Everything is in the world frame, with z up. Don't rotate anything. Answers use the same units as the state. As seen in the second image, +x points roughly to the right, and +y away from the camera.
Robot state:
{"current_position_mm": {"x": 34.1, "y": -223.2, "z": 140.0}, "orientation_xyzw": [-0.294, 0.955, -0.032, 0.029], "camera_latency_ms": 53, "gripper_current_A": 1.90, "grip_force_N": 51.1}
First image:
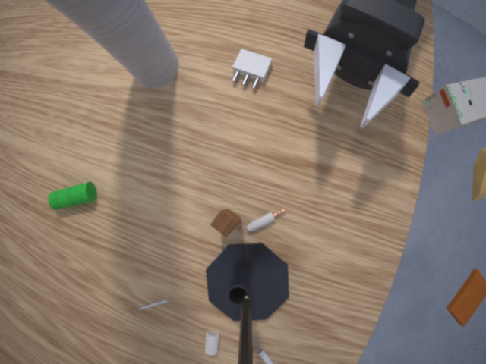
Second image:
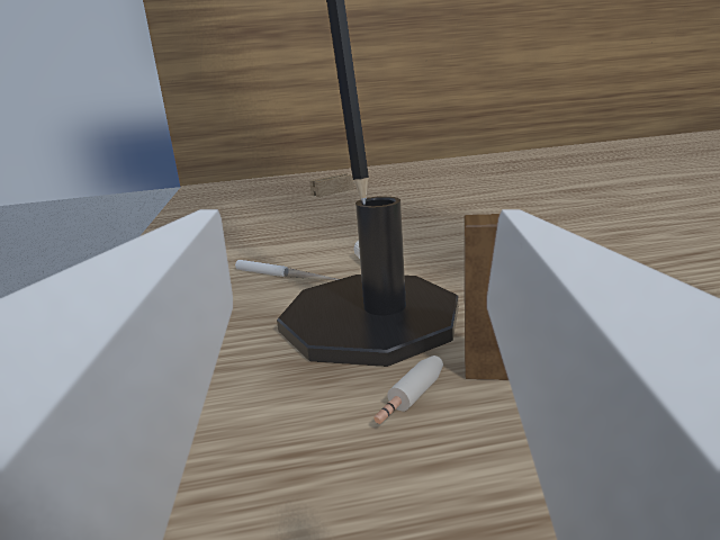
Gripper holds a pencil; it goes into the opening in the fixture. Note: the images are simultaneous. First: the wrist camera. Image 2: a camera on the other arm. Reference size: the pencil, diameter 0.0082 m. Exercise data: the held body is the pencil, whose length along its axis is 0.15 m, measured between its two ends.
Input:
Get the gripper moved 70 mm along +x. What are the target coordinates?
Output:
{"x": 104.1, "y": -223.2, "z": 140.0}
